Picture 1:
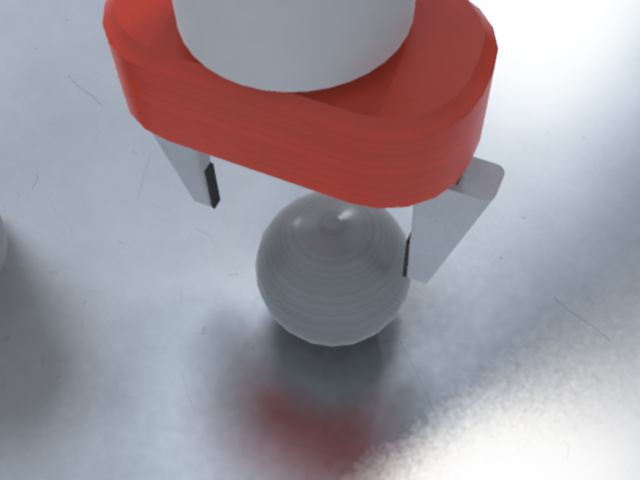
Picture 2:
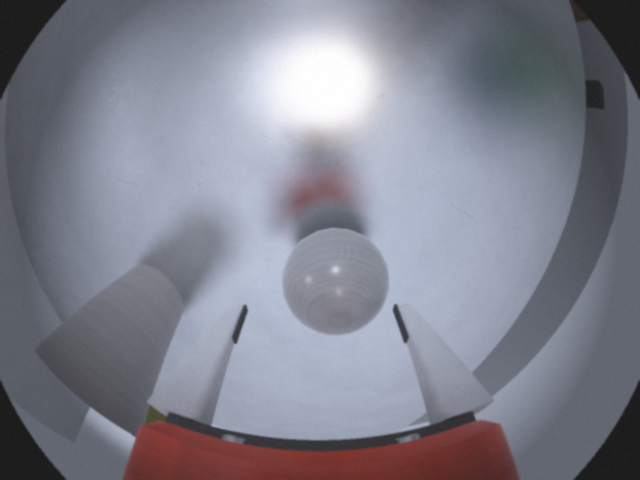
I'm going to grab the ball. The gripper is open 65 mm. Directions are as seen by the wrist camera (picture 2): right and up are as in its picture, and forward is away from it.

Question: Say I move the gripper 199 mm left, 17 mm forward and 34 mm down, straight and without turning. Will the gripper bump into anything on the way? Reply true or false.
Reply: true
